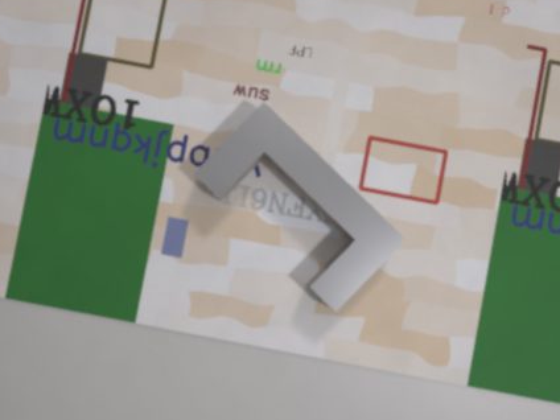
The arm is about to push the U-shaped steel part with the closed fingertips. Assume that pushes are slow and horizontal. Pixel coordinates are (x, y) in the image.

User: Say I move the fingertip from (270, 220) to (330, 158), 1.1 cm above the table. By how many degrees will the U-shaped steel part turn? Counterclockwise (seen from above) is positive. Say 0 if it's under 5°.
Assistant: -23
